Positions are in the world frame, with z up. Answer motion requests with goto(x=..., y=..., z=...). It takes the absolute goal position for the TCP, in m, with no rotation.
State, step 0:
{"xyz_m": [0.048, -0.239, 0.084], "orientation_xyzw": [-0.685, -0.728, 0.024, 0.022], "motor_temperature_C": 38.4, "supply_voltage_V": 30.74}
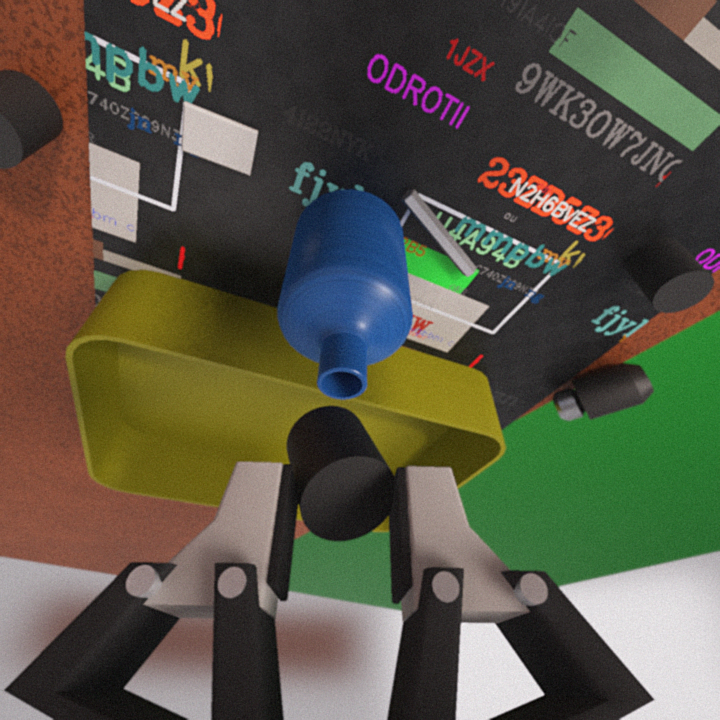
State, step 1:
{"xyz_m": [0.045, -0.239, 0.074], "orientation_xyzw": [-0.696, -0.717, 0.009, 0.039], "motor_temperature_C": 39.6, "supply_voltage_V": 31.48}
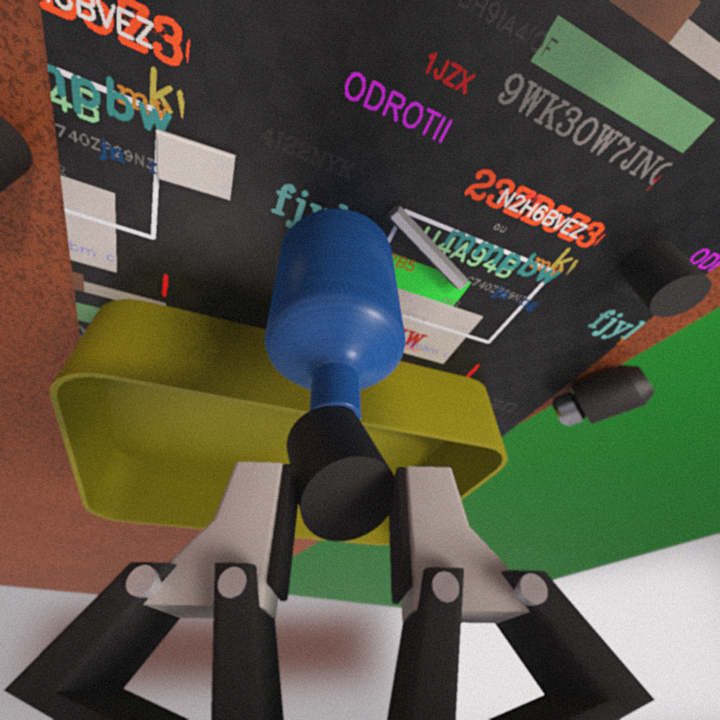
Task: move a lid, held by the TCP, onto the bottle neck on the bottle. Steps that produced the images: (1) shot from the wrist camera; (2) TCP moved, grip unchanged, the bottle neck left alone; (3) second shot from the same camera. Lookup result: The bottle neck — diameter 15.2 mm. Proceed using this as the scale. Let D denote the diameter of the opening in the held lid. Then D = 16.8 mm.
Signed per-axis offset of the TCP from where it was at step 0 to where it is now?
[-0.003, 0.000, -0.010]
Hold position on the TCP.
goto(x=0.045, y=-0.239, z=0.074)
